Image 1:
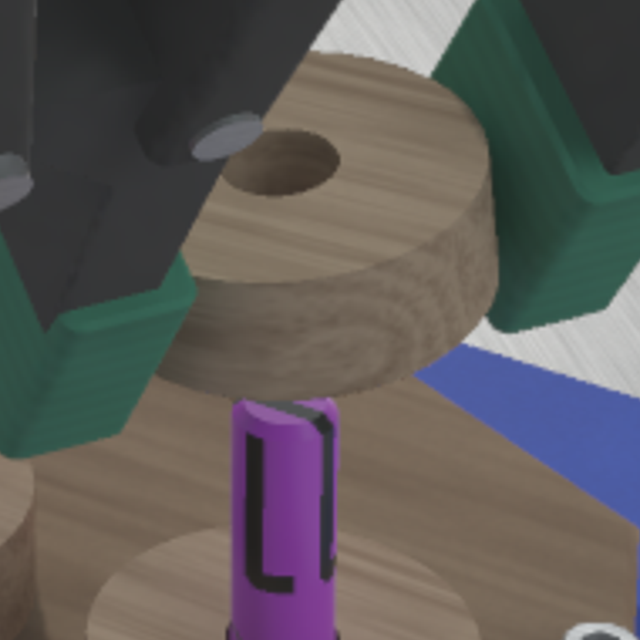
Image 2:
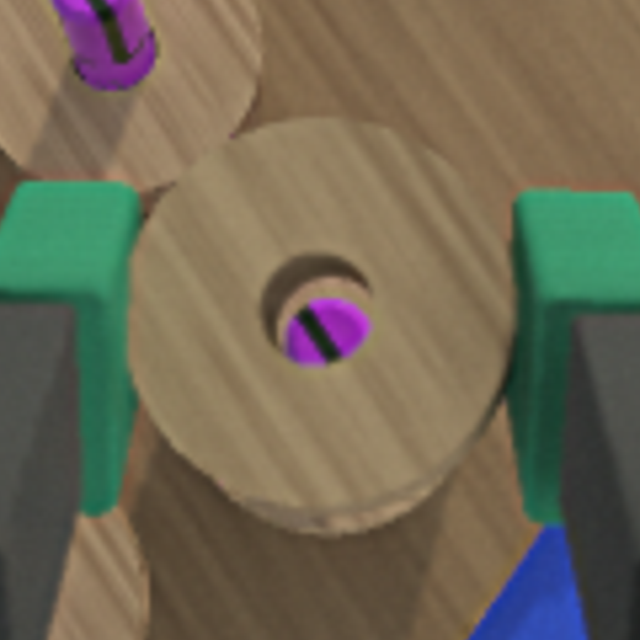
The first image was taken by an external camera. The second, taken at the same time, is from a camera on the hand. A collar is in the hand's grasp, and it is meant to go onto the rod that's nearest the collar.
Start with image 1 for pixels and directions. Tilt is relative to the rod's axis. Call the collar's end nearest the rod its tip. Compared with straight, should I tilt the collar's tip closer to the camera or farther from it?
Closer to the camera.

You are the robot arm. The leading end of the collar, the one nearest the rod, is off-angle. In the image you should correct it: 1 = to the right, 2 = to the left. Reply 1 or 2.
2

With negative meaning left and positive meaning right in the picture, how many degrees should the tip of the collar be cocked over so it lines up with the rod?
-6°
